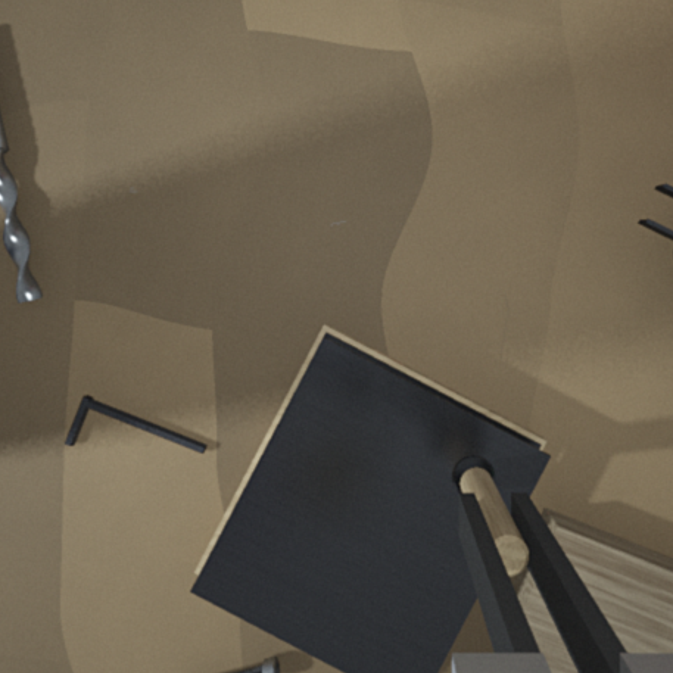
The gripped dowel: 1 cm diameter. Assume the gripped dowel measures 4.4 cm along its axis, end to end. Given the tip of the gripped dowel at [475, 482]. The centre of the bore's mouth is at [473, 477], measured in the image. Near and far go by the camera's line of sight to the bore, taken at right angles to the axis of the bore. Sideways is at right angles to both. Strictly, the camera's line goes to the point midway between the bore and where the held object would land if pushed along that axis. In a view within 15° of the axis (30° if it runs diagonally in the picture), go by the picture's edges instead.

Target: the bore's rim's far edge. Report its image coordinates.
[481, 494]
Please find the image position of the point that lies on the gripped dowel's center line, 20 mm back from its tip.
[488, 511]
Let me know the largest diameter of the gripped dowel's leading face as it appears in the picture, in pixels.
25
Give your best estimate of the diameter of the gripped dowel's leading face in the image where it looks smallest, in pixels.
25
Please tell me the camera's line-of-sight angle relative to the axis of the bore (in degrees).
24
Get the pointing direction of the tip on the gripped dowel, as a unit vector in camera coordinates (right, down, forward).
[0.00, 0.00, 1.00]
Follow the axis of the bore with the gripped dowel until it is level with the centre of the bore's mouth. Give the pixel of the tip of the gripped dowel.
[473, 477]
